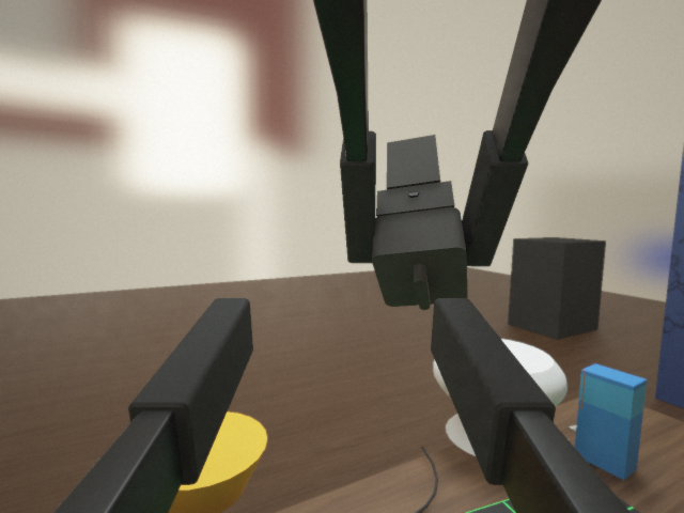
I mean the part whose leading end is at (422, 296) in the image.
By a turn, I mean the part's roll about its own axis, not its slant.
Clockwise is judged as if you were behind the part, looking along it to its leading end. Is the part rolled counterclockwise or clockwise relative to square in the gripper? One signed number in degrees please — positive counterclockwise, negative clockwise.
-11
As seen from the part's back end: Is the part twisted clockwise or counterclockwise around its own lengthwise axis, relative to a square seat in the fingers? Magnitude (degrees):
11 degrees clockwise
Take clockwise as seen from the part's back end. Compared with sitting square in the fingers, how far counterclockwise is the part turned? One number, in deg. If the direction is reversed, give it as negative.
-11
